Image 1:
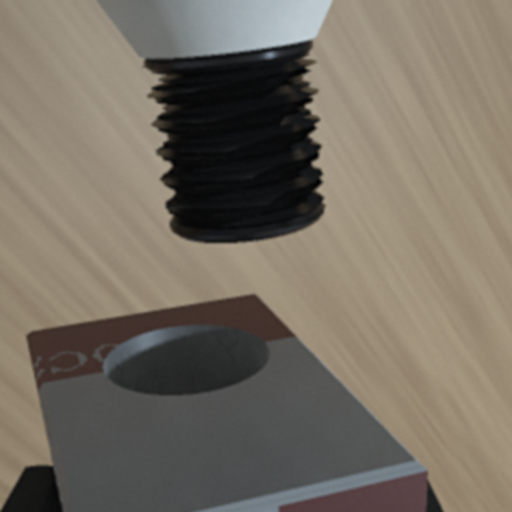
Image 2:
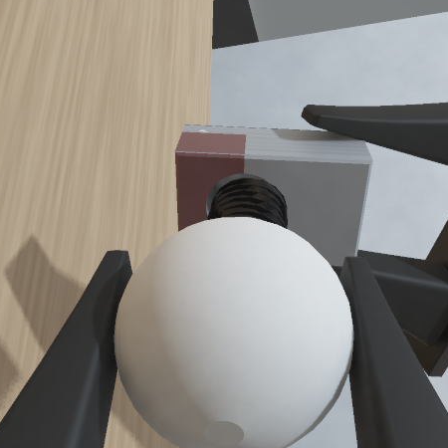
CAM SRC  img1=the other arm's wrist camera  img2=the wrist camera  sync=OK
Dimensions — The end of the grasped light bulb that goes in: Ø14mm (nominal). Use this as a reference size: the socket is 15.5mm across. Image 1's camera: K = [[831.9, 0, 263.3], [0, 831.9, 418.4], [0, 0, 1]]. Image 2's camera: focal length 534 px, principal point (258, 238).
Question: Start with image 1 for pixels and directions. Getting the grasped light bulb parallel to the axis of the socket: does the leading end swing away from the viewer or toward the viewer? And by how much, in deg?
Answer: Away, 1°
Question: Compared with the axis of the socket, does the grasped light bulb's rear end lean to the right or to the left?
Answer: Left
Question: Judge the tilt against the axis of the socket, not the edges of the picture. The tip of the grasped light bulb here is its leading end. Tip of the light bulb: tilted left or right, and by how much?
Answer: Right by 3°
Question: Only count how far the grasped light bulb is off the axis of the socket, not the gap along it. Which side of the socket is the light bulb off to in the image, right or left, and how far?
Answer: Right, 6.4 mm
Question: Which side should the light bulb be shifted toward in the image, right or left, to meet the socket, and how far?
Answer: Left, 6.4 mm
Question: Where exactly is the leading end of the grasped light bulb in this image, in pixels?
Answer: (247, 221)
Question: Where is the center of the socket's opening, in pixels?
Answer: (187, 357)
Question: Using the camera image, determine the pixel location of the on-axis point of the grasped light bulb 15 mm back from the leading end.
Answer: (225, 31)
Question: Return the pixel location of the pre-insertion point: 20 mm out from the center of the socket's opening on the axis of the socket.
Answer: (163, 133)
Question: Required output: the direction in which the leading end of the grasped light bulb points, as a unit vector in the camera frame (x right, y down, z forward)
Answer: [0.10, 0.88, 0.47]
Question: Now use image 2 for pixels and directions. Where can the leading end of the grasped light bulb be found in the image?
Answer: (249, 209)
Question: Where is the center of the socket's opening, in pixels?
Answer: (243, 207)
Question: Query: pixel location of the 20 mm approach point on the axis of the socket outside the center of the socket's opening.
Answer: (239, 262)
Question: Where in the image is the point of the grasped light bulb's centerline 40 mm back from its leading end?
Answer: (229, 382)
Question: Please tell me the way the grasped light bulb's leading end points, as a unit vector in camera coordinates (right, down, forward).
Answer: [0.04, -0.56, 0.83]
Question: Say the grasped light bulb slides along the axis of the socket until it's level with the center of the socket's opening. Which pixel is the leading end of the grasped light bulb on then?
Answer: (250, 180)
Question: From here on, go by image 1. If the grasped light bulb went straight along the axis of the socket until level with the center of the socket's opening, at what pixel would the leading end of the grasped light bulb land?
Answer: (255, 350)
